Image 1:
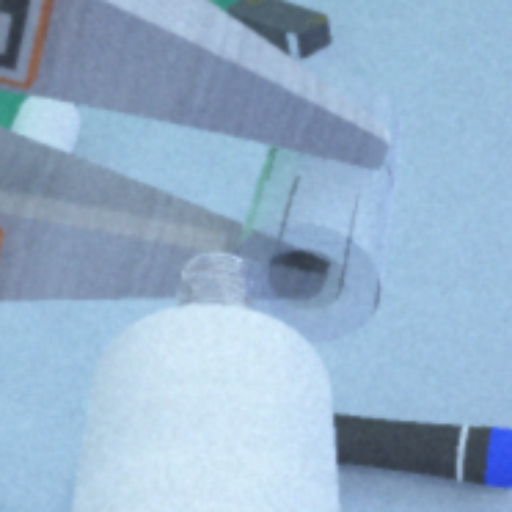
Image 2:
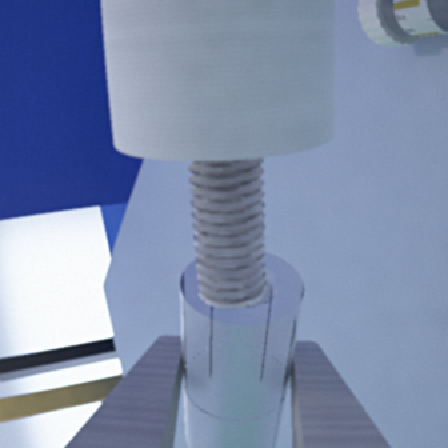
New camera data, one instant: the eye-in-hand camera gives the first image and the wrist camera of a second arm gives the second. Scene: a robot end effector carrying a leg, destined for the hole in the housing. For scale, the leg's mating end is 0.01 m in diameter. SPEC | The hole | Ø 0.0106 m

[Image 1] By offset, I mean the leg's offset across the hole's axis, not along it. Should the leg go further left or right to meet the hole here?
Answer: right
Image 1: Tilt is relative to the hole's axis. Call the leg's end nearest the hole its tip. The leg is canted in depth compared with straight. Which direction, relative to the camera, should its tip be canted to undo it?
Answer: Toward the camera
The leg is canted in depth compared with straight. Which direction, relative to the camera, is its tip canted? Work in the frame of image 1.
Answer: Away from the camera
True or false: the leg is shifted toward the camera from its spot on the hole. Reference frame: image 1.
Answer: True
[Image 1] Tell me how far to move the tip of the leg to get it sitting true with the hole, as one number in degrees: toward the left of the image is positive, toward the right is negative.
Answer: -10°
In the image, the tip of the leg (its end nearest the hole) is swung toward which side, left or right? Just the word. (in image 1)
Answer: left
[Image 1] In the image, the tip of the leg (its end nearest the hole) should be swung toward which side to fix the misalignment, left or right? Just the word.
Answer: right
